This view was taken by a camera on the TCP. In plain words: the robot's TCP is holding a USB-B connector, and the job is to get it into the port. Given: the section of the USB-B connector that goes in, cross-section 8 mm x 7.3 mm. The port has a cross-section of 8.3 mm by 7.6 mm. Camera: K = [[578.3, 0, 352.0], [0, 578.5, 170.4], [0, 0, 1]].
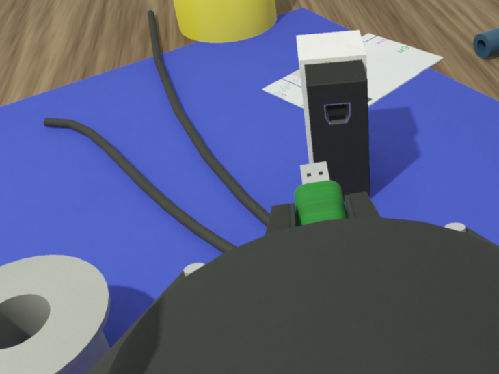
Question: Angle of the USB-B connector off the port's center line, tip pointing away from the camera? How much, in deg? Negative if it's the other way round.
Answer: 0
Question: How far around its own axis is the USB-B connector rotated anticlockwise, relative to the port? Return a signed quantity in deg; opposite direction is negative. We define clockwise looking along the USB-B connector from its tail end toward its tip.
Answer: +2
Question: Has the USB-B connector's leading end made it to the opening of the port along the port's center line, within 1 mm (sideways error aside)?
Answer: no
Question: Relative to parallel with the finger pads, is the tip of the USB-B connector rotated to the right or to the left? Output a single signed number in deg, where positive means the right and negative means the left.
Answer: -1
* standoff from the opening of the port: 30.0 mm
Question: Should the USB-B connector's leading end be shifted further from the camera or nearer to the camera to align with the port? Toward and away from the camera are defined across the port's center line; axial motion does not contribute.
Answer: nearer
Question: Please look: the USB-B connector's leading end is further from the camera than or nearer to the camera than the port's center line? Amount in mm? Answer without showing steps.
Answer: further, 1.1 mm
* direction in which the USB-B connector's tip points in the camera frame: [-0.15, -0.59, 0.79]
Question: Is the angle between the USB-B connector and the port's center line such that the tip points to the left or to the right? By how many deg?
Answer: left, 2°
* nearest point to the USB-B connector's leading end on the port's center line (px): (347, 164)
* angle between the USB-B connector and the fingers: 17°
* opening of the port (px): (337, 113)
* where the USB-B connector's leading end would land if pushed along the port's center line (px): (308, 120)
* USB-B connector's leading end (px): (314, 172)
